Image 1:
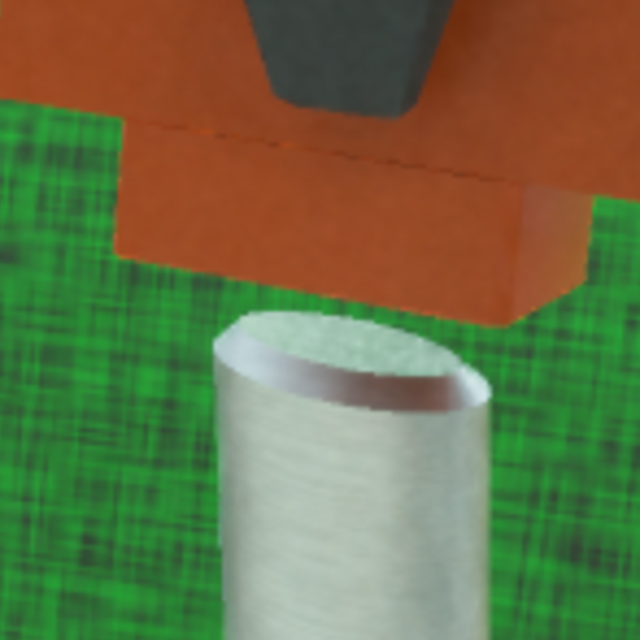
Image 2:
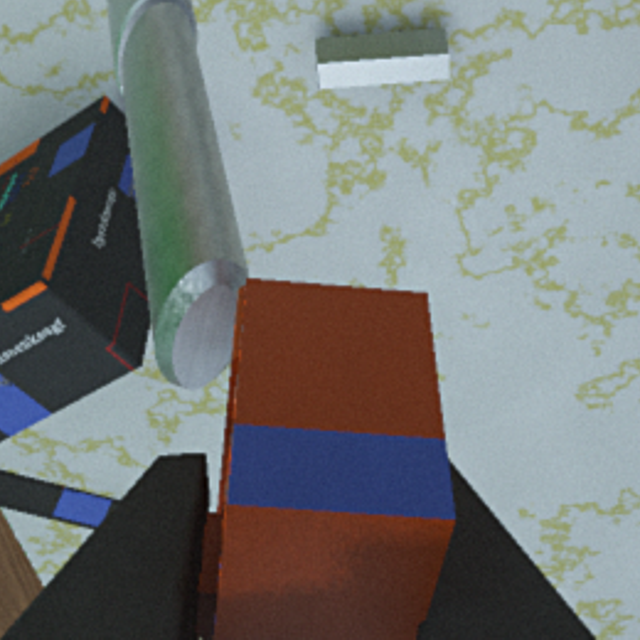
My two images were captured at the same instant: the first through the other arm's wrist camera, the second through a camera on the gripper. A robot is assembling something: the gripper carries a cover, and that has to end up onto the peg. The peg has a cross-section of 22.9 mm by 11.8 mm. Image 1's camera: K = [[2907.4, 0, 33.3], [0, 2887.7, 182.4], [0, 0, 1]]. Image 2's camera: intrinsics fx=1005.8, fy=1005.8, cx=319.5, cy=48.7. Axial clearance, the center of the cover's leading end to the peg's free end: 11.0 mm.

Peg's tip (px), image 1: (348, 343)
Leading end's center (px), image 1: (348, 269)
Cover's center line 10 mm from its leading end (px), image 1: (362, 130)
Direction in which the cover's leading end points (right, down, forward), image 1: [-0.07, 0.98, 0.20]
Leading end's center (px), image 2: (309, 380)
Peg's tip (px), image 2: (206, 339)
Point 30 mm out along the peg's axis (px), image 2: (248, 582)
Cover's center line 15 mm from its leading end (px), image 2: (308, 502)
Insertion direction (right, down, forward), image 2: [-0.23, -0.56, 0.80]
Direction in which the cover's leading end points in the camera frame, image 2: [0.00, -0.53, 0.85]
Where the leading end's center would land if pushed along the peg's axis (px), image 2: (289, 306)
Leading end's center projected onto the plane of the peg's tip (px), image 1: (351, 409)

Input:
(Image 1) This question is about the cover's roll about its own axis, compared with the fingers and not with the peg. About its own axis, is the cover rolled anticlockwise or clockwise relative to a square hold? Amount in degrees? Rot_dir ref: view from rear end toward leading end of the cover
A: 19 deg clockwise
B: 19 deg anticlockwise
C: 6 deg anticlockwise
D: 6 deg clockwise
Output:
D

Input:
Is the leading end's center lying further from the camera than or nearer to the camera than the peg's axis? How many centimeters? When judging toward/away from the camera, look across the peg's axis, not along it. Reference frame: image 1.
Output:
1.1 cm nearer

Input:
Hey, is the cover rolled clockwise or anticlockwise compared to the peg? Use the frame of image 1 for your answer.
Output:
Anticlockwise

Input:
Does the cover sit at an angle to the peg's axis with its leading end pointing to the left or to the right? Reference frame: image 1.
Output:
Left

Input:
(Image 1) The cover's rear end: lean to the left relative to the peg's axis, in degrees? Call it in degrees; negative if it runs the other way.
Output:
-6

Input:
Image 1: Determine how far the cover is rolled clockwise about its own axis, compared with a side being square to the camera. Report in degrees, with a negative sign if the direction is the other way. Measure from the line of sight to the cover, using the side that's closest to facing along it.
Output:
21

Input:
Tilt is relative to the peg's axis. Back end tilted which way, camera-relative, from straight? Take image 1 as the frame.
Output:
Away from the camera.

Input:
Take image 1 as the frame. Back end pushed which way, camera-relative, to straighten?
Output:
Toward the camera.
